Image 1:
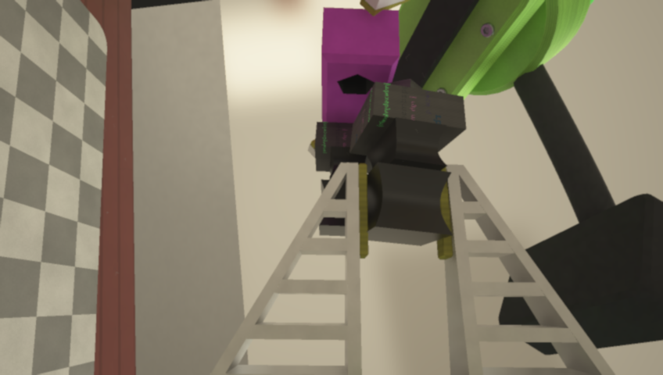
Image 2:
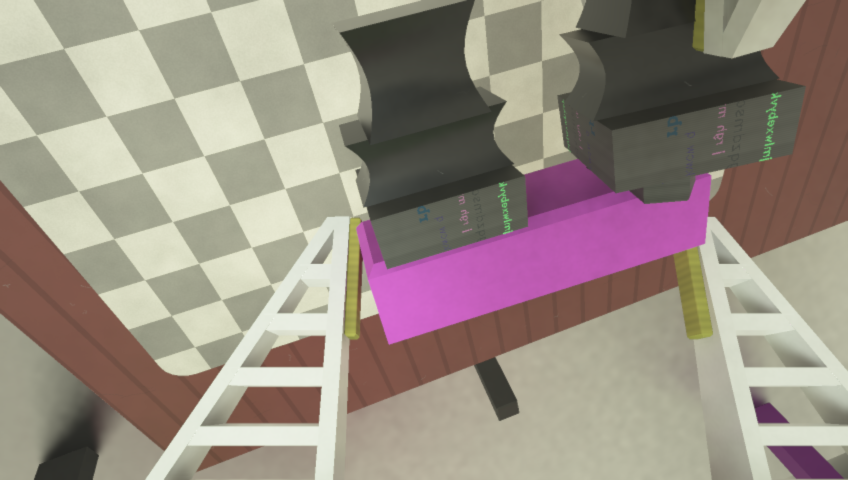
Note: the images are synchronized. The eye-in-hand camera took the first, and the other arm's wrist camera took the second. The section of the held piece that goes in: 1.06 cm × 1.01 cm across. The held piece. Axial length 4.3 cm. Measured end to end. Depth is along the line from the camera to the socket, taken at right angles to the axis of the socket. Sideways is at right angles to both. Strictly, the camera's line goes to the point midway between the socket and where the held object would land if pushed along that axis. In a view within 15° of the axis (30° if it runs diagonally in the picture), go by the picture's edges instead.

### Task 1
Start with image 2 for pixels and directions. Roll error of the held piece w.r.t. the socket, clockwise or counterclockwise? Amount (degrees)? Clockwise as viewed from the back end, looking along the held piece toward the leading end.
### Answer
Clockwise, 9 deg

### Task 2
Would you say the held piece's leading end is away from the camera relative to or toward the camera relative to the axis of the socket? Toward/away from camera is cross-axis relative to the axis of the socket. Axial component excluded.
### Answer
Toward

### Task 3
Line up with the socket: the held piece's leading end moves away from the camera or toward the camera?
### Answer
Away

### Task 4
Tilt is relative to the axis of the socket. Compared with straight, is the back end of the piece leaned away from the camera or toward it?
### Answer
Away from the camera

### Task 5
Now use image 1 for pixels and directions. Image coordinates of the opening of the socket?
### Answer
(355, 85)

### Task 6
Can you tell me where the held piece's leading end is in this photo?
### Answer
(403, 88)

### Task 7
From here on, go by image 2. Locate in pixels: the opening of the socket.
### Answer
(617, 166)

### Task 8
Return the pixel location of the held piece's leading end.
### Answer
(661, 191)

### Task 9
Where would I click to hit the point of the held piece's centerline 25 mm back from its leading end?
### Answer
(663, 32)

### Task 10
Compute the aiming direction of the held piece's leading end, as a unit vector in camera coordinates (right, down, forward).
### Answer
[0.21, 0.86, 0.46]

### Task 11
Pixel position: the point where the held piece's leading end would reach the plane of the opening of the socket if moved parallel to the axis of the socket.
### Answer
(661, 193)

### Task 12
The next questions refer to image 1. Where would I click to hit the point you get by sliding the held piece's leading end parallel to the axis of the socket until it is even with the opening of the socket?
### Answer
(403, 87)
